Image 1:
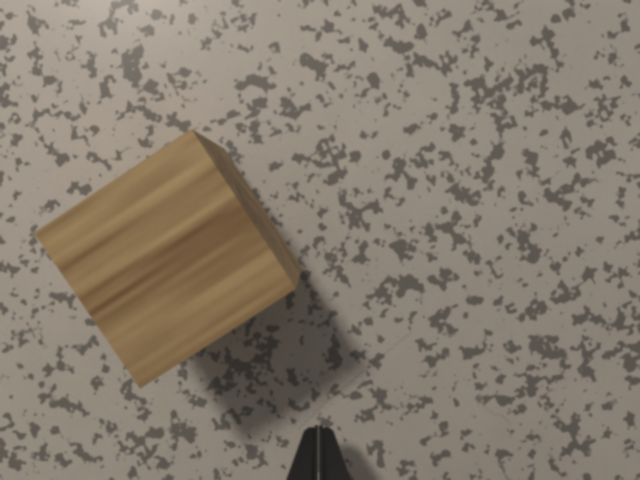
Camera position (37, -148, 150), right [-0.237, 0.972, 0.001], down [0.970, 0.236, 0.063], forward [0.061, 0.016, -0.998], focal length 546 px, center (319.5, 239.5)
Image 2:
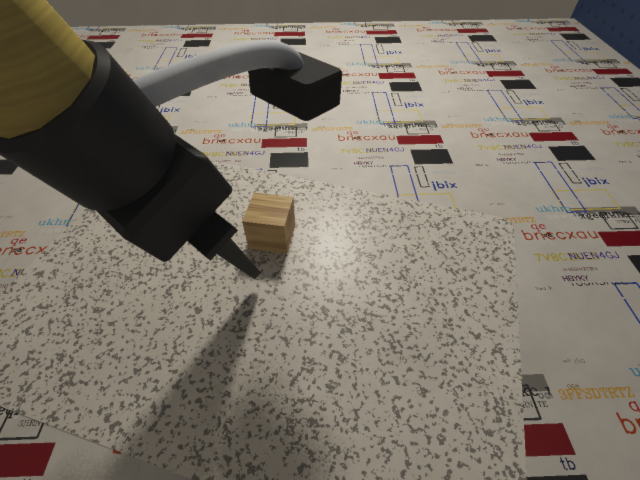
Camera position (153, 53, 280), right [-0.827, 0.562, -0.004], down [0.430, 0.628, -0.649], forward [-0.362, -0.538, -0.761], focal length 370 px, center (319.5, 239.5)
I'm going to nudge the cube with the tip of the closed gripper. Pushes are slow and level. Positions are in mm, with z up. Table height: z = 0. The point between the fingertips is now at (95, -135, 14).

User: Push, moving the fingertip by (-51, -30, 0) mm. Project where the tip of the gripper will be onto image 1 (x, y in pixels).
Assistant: (250, 214)

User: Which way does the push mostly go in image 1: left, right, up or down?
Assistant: up

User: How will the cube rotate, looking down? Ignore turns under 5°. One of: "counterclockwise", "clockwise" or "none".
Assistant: counterclockwise
